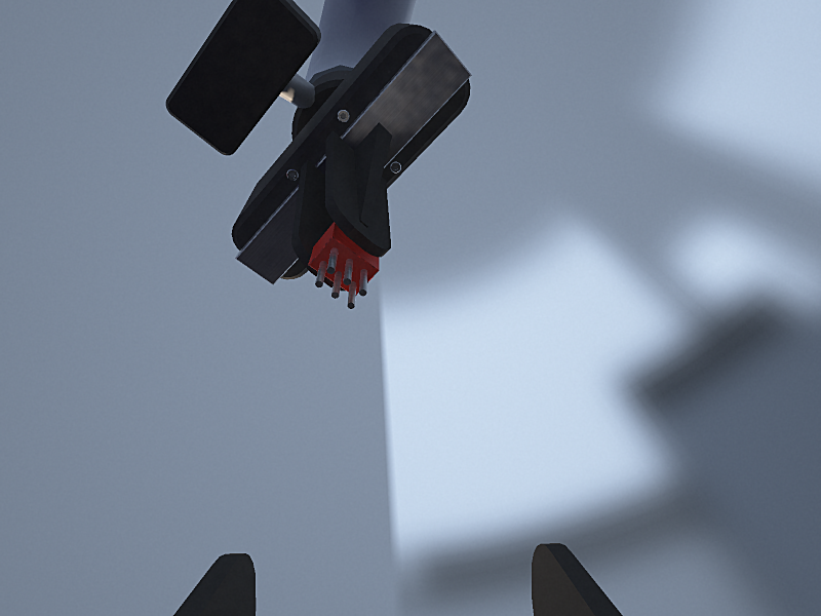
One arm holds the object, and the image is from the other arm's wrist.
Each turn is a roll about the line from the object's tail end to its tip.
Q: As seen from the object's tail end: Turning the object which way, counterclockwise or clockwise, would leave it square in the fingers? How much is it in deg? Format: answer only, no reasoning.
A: counterclockwise, 4°
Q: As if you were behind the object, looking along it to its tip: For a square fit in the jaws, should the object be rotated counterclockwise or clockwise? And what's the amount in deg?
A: counterclockwise, 4°
